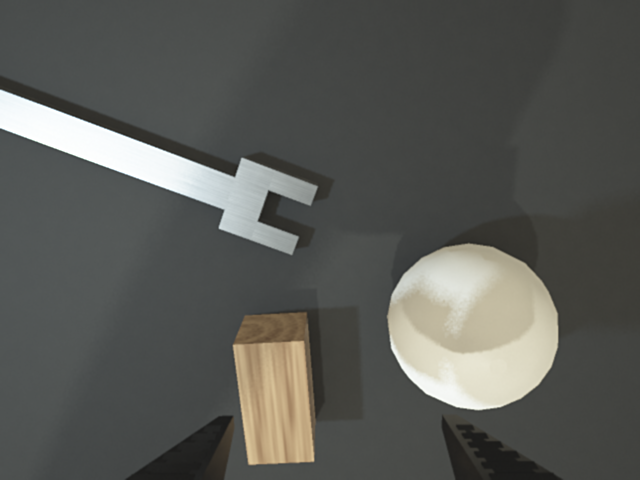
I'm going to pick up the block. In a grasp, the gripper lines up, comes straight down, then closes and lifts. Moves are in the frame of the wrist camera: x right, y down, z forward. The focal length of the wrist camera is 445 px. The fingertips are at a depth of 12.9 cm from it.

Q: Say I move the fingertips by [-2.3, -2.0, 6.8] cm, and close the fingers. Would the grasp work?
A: No.
